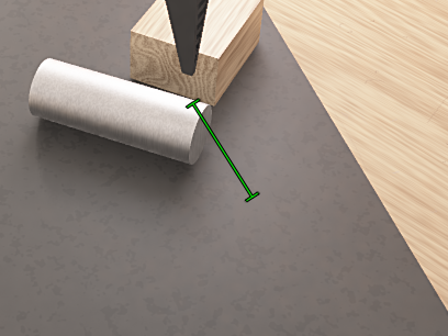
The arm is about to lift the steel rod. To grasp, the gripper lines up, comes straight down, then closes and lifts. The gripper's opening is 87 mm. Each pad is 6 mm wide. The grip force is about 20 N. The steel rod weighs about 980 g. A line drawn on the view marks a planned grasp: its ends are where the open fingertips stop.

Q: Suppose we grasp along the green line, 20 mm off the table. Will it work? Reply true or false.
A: false
